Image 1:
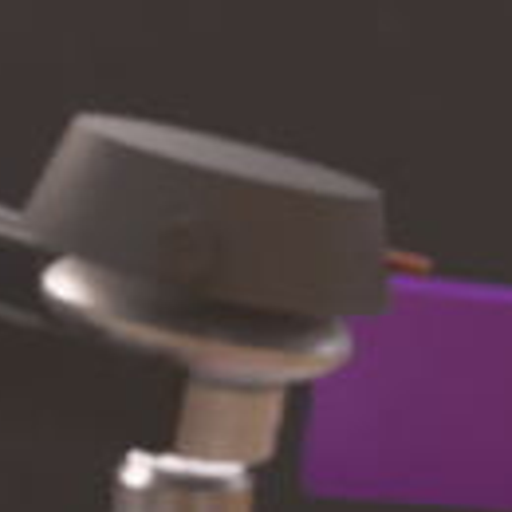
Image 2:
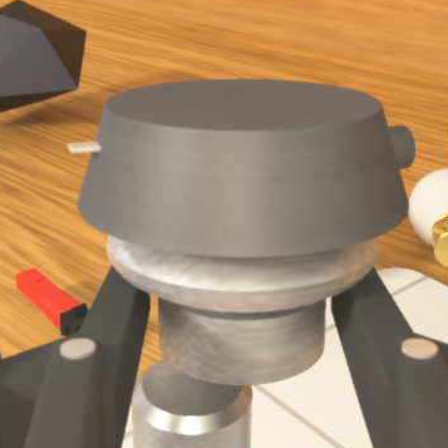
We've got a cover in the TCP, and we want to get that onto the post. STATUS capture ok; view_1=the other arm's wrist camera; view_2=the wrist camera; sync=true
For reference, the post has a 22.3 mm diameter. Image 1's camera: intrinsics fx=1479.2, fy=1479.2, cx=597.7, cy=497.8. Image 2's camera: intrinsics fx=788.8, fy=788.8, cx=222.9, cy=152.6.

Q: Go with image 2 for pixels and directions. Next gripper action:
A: Tilt the cover's top 7° nearer to the camera, pivoting on its bottom. Move the cover 8.9 mm to the left and 2.7 mm nearer to the camera. Then slide it straight on.
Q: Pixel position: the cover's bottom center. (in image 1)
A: (177, 433)
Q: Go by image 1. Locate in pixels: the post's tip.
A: (186, 462)
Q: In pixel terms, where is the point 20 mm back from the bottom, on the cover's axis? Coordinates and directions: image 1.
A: (201, 313)
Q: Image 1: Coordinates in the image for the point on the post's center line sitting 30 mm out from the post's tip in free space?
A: (199, 284)
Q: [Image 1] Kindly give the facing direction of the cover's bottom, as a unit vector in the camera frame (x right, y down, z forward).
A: [-0.26, 0.93, 0.25]
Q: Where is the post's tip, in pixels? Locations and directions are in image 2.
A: (192, 382)
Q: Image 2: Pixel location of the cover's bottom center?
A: (241, 342)
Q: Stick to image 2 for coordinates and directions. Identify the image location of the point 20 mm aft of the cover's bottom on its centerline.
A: (242, 239)
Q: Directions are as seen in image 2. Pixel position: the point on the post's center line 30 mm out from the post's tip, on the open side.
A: (192, 237)
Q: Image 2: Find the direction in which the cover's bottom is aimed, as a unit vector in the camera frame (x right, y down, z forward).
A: [0.00, 0.97, 0.25]
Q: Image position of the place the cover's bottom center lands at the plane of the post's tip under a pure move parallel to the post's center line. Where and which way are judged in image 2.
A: (240, 374)
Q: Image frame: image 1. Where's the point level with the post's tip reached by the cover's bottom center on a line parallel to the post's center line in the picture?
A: (174, 475)
